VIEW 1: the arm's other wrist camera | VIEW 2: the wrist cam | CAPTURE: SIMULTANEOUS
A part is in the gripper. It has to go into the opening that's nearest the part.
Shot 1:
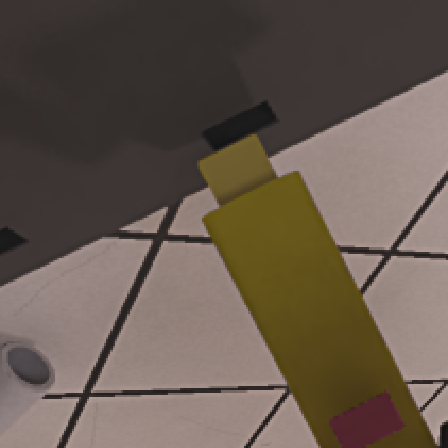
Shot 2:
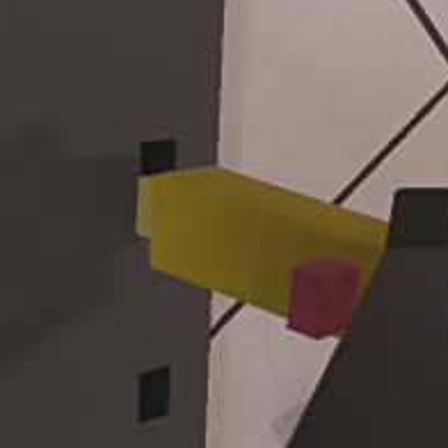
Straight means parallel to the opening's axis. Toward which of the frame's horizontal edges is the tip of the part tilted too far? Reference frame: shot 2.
Toward the bottom edge
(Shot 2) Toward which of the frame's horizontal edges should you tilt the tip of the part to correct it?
Toward the top edge
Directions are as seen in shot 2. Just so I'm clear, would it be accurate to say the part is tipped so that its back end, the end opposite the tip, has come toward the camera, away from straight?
No
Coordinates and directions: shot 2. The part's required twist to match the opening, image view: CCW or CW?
CCW
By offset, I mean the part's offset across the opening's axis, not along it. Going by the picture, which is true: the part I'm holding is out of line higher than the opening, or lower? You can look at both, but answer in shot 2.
lower
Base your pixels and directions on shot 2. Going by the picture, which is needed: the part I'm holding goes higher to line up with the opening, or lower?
higher
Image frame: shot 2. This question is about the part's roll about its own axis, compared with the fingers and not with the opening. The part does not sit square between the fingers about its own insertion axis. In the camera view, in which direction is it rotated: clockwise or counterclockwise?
Clockwise
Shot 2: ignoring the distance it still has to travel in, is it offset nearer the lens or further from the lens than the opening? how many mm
nearer the lens, 2 mm
